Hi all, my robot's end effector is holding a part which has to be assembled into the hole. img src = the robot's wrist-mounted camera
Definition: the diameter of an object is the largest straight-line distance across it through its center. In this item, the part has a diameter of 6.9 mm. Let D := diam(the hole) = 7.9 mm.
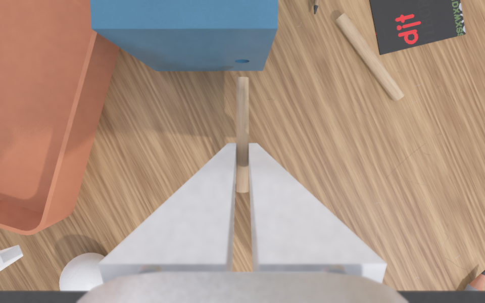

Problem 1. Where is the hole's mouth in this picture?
(242, 61)
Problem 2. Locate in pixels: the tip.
(242, 78)
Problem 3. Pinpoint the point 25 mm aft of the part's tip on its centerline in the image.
(242, 124)
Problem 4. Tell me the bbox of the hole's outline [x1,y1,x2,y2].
[234, 59, 249, 63]
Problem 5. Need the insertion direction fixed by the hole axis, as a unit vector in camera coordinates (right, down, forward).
[0.00, -1.00, -0.09]
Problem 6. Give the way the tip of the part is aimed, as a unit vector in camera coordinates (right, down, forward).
[0.00, -1.00, -0.09]
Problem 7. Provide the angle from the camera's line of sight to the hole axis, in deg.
77
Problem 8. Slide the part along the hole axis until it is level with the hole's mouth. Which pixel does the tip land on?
(242, 61)
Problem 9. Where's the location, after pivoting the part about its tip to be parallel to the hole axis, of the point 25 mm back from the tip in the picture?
(242, 124)
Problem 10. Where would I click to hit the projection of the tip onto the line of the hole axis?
(242, 78)
